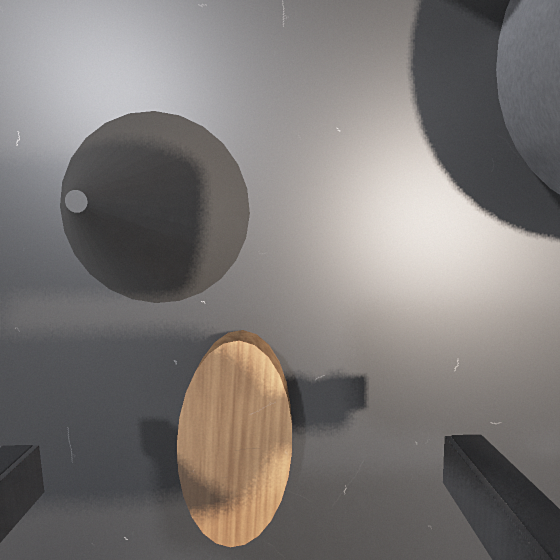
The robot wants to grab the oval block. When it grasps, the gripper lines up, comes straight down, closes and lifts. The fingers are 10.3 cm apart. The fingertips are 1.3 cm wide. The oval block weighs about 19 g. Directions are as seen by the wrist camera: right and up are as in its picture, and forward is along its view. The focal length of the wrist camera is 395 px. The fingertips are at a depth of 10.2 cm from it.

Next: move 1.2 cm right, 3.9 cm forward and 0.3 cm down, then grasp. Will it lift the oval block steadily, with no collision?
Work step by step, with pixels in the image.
Open fingertips: [143, 422] and [431, 416]
Their height above the table: 0.8 cm
Way in: clear.
The fingers overlap it by 0.5 cm from their tips.
Width at the pads: 3.9 cm
Once gripped, the pads press on it head-on.
Weight: about 19 g
Center of mass: [236, 437], 0.7 cm horizontally from the middle of where it's gripped
The pads can hold that.
Answer: Yes
